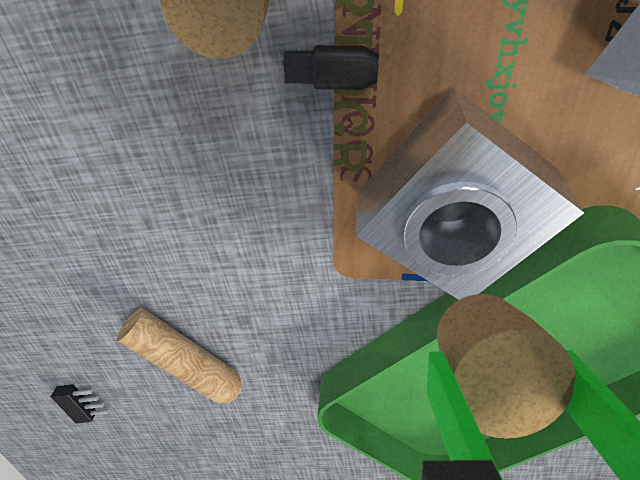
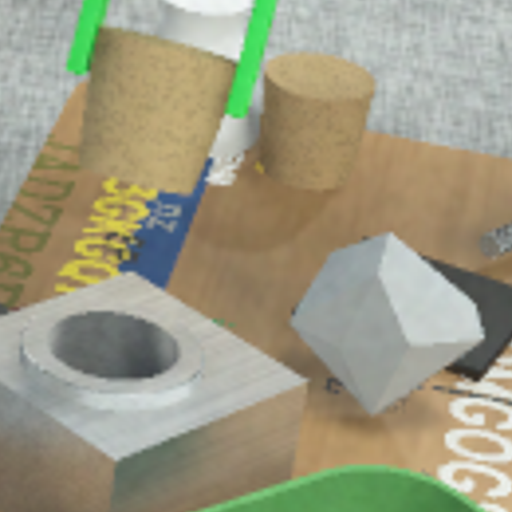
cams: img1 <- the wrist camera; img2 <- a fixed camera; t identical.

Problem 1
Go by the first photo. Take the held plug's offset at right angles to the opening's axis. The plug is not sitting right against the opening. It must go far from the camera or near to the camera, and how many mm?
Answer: Near to the camera, by 4.4 mm.

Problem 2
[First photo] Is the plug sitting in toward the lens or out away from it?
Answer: out

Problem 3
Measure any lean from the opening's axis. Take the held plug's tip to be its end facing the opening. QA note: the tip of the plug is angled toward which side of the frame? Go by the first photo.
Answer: Left

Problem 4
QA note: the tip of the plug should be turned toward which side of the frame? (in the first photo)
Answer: Right

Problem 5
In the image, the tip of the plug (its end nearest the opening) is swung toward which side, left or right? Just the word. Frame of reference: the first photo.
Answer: left

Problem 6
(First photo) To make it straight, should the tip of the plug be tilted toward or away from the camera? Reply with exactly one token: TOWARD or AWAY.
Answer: TOWARD

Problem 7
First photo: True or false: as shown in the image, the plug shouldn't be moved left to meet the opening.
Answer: True
